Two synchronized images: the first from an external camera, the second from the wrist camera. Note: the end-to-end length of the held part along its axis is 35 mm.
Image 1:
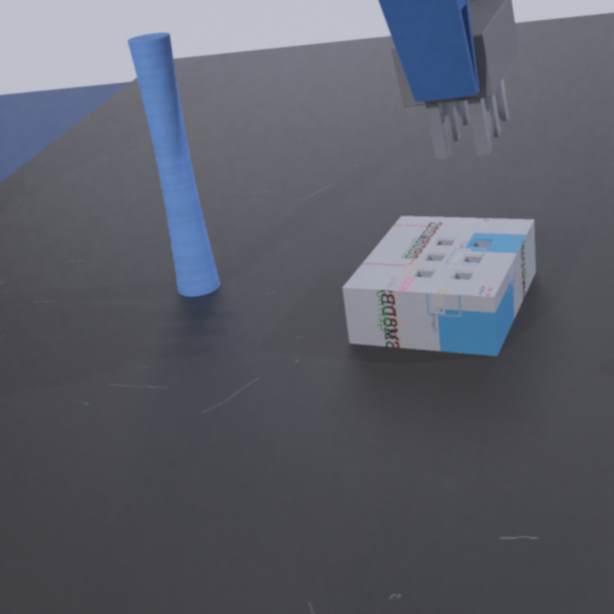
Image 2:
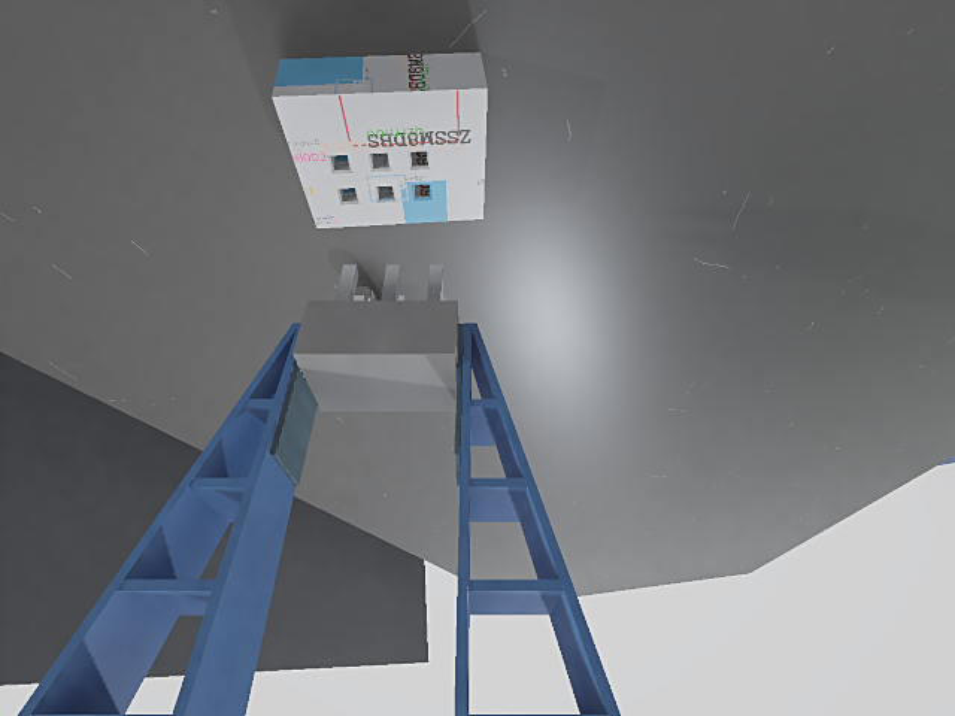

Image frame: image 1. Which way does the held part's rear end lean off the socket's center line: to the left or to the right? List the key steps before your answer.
Leading end at [473, 137]
10 mm back along its center line: [467, 105]
If it were straight, that would be at [471, 103]
The difference has a component of 3.9 px to the left
At about 3.52 px/mm, that's 3.9 / 3.52 = 1.1 mm
Its rear end leans asin(1.1 / 10) = 6° that way, so its leading end points to the right
Final answer: Left

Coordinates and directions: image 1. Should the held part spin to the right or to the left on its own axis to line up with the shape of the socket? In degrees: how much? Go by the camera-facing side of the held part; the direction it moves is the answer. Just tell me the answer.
Left, 1 deg

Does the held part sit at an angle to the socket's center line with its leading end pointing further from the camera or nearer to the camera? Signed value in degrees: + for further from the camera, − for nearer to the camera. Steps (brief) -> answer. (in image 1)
Leading end at [473, 137]
10 mm back along its center line: [467, 105]
If it were straight, that would be at [471, 103]
The difference has a component of 0.7 px nearer to the camera
At about 0.92 px/mm, that's 0.7 / 0.92 = 0.8 mm
Its rear end leans asin(0.8 / 10) = 5° that way, so its leading end points further from the camera
Final answer: 5
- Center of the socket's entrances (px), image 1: [453, 257]
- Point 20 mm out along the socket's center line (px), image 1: [448, 196]
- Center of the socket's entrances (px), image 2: [383, 178]
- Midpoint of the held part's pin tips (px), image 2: [396, 285]
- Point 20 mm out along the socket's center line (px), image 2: [382, 222]
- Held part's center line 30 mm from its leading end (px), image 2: [384, 369]
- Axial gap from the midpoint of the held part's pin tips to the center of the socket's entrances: 37.6 mm
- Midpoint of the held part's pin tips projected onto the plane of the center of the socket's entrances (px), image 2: [395, 198]
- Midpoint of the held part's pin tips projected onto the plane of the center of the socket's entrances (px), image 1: [480, 254]

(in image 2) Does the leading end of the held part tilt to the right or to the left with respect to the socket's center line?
Right

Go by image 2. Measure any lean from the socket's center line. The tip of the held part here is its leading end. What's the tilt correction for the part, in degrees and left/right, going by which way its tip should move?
6° left

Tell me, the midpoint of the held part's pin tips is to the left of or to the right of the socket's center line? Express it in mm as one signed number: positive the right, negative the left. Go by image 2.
4.0
